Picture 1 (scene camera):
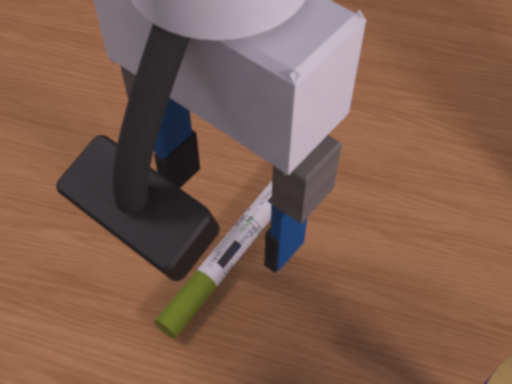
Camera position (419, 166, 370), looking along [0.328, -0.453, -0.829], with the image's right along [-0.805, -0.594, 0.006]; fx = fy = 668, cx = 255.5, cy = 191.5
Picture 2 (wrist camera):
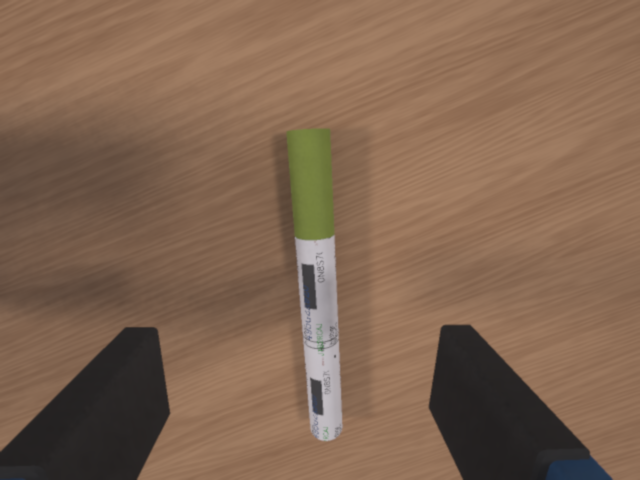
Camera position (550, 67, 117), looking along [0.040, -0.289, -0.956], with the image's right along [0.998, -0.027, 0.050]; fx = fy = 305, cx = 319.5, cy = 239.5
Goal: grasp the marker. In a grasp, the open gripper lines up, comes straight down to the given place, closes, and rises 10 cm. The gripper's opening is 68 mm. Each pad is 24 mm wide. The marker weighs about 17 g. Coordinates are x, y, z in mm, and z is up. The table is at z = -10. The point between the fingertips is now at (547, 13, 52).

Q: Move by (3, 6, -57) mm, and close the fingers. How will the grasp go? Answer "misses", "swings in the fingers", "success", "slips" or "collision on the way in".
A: success

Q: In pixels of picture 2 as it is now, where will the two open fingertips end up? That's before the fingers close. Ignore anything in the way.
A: (229, 266) and (388, 266)

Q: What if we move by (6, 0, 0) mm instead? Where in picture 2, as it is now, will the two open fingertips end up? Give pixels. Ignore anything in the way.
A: (188, 371) and (455, 367)

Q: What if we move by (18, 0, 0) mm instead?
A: (239, 366) and (502, 362)

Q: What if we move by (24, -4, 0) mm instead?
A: (263, 378) and (520, 374)

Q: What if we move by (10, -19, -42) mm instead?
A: (244, 336) and (411, 335)
